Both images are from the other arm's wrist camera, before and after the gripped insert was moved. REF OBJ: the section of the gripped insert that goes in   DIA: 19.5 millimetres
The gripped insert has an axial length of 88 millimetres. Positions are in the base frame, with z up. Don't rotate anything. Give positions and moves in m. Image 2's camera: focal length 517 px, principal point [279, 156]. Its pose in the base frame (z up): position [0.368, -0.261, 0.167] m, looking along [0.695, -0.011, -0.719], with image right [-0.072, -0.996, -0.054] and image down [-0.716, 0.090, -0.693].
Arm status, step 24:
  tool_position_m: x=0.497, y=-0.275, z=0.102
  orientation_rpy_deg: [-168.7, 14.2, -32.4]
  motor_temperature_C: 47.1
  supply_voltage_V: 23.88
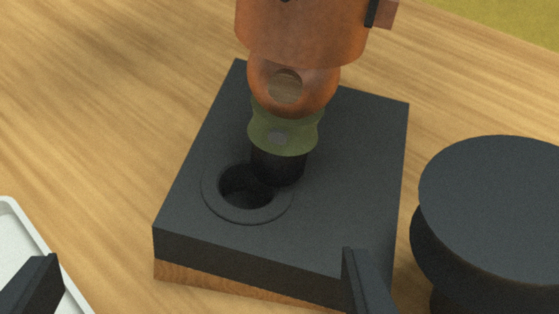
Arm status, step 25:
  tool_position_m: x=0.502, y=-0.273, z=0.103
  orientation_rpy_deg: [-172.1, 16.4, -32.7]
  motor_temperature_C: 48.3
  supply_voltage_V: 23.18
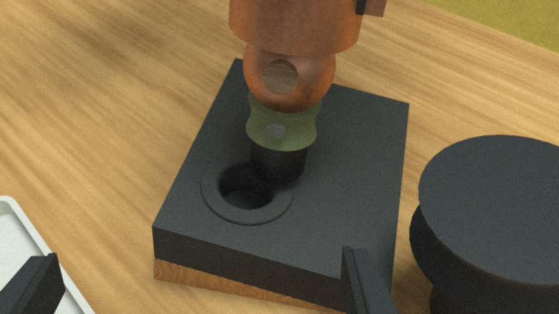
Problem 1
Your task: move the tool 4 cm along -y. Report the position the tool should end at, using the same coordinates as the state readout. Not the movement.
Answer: x=0.502, y=-0.313, z=0.103
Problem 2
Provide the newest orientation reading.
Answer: [-172.1, 16.4, -32.7]
